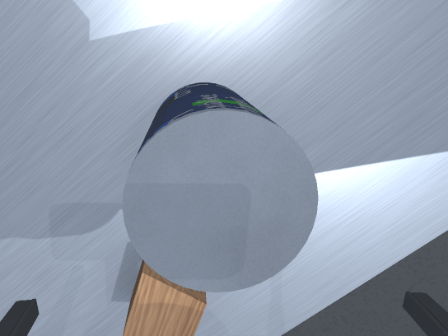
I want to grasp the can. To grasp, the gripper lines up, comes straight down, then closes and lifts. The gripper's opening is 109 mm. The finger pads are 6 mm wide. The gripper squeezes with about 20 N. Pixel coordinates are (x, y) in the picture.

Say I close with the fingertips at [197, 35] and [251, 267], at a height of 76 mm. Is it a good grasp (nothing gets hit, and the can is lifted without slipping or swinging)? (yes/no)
yes
